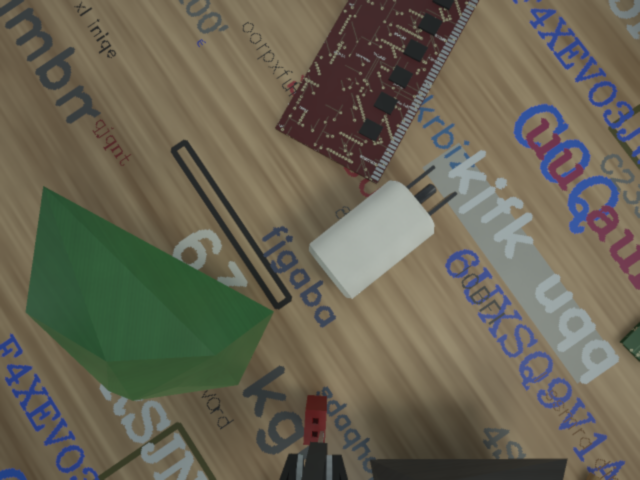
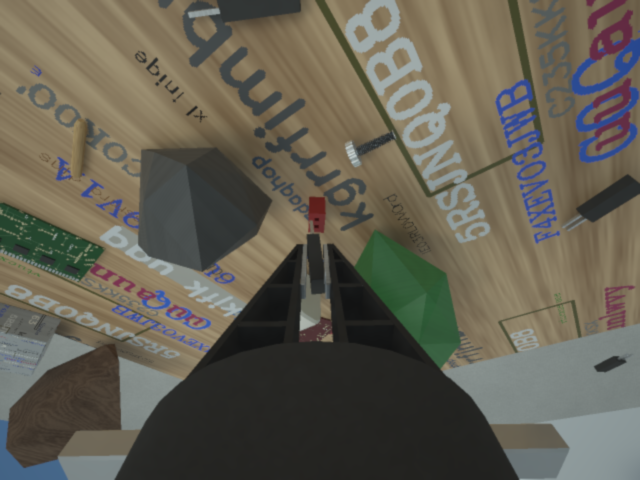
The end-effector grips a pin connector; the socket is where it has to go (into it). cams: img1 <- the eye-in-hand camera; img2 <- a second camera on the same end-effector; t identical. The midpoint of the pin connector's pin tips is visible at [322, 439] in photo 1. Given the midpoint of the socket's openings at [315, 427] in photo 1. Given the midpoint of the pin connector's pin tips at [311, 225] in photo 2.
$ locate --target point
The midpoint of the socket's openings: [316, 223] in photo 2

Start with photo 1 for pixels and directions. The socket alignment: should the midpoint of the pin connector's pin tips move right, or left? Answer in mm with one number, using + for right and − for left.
-3.0
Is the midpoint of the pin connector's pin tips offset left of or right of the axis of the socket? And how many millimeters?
3.0 mm right
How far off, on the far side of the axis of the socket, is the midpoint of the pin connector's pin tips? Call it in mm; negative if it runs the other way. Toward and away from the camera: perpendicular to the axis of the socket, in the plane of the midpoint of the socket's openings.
2.3
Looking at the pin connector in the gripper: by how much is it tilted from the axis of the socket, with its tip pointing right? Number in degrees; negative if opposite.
5
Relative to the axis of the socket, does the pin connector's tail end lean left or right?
left
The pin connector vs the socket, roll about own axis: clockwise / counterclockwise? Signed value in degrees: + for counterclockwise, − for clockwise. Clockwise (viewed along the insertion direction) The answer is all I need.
3
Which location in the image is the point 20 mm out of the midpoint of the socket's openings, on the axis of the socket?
[312, 459]
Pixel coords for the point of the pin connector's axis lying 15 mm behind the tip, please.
[317, 464]
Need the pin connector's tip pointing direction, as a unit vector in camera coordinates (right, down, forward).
[0.11, 0.06, 0.99]
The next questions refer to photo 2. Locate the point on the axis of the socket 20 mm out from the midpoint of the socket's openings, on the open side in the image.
[317, 251]
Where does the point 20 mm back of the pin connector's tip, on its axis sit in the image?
[314, 254]
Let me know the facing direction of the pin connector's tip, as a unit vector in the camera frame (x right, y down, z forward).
[-0.10, -0.72, 0.68]
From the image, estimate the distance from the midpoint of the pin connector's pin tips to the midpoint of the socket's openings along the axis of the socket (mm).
3.8
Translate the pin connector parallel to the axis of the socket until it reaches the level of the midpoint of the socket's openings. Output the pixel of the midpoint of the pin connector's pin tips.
[311, 220]
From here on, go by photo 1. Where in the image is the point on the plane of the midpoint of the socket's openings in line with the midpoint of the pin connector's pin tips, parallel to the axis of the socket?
[322, 434]
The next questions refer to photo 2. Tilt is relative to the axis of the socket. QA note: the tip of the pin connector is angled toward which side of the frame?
Left
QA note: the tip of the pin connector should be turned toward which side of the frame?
Right
